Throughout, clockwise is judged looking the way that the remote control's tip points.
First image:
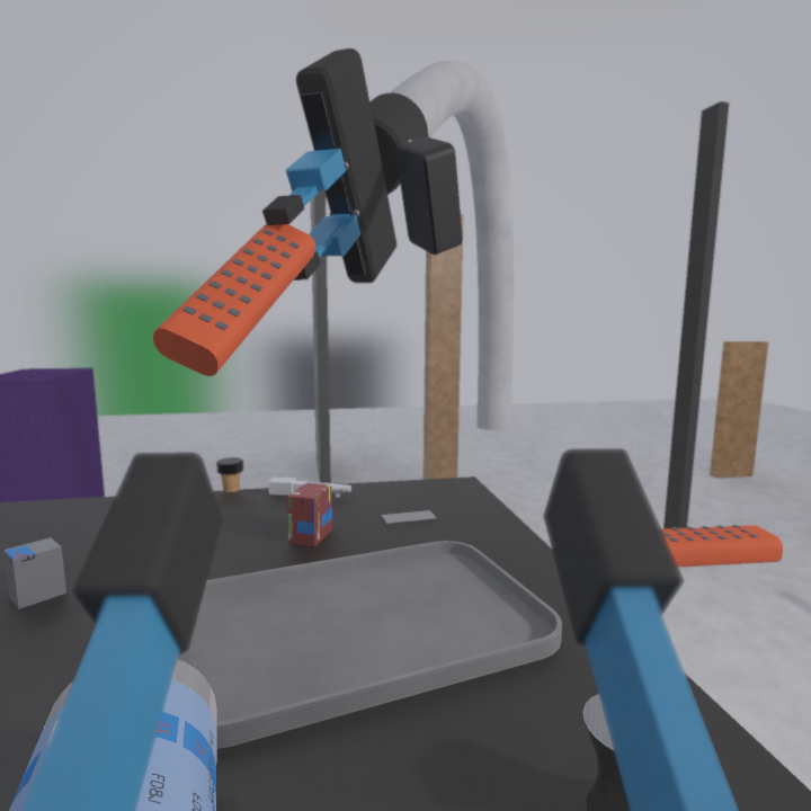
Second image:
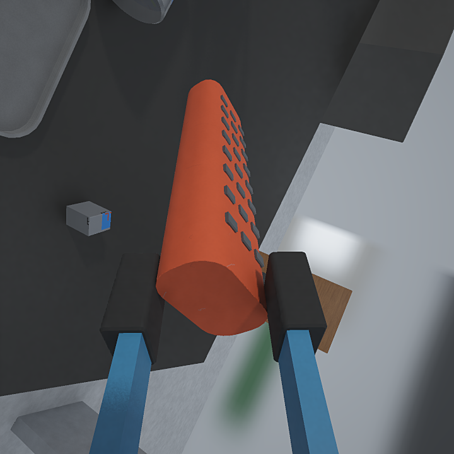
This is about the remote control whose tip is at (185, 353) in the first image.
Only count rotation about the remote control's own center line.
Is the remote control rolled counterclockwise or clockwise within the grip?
Counterclockwise

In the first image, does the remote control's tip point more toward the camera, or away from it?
Toward

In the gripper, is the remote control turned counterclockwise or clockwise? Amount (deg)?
Counterclockwise, 30°
